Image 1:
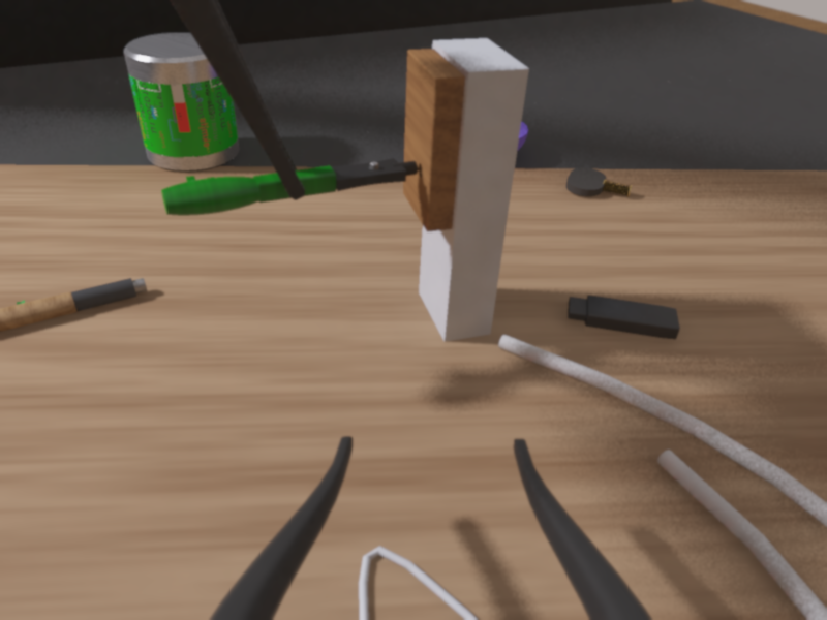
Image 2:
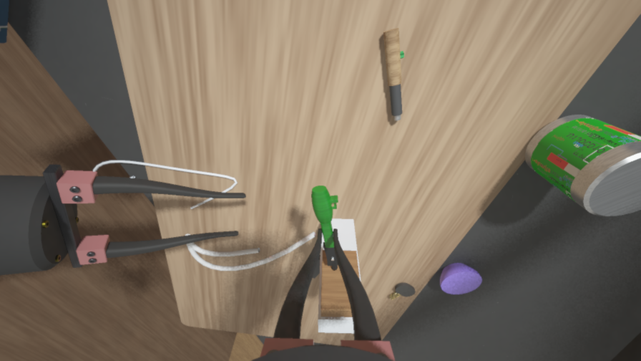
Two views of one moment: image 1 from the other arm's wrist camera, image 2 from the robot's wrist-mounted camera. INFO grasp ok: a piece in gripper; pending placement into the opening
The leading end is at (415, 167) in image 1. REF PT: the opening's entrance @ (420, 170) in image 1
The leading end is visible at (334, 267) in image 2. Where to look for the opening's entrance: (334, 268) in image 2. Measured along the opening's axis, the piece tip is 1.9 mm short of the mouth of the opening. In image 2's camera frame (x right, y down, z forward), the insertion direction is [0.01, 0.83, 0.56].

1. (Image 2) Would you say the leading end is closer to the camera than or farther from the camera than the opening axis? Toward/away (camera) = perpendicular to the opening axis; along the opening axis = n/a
Closer

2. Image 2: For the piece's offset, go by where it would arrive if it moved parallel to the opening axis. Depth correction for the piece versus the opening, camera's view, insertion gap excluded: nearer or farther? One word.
farther

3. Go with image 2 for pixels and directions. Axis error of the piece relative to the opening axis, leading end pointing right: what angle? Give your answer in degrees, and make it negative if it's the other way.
8

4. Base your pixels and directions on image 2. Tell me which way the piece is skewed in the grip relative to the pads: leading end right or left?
Right

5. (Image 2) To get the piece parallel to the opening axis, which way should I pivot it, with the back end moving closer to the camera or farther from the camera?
Farther

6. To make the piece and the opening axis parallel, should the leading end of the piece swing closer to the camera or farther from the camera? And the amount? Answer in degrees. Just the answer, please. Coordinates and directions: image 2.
2° closer
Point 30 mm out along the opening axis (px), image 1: (340, 178)
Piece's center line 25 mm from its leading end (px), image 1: (351, 176)
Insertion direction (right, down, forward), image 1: [0.96, -0.14, 0.25]
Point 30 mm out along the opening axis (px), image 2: (335, 245)
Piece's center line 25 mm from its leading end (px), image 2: (331, 249)
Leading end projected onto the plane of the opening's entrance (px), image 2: (334, 269)
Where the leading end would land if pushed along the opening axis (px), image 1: (420, 167)

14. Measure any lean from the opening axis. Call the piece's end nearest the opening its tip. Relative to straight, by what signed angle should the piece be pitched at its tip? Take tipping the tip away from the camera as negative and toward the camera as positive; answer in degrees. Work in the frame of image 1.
+8°

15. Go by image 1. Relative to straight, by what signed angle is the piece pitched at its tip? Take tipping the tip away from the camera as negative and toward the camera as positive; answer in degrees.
-8°
